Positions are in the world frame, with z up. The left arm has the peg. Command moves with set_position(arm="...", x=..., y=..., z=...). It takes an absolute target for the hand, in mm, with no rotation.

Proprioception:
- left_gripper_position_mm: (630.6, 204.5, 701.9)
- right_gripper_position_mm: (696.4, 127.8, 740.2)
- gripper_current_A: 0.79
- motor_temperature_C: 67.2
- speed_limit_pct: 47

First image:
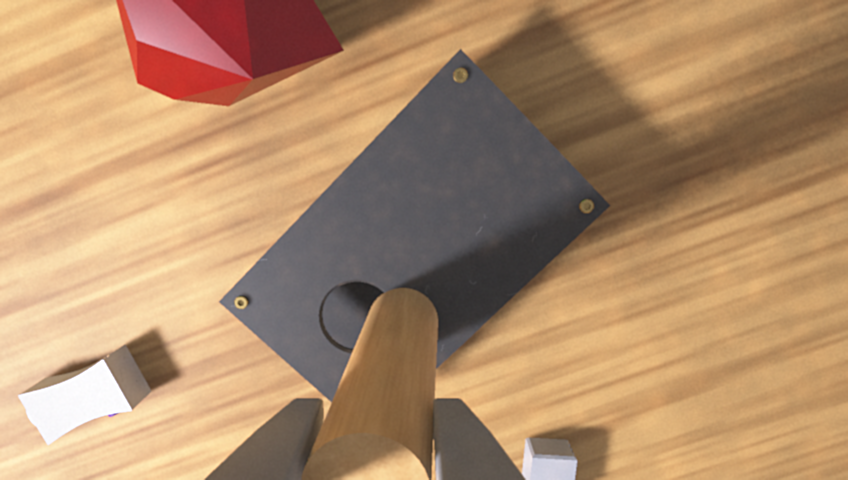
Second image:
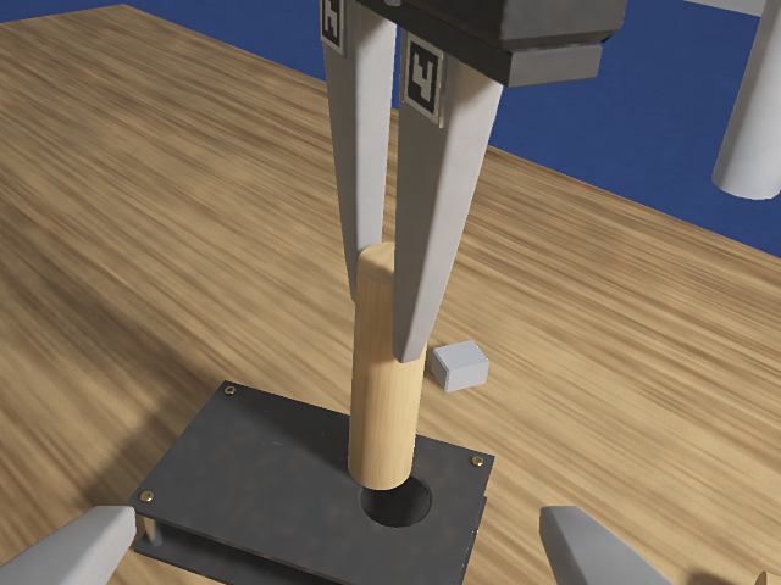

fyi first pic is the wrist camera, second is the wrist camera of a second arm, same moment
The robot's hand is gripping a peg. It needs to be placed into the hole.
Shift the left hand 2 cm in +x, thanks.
set_position(arm="left", x=650.6, y=204.5, z=701.9)

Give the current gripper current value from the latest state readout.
0.79 A
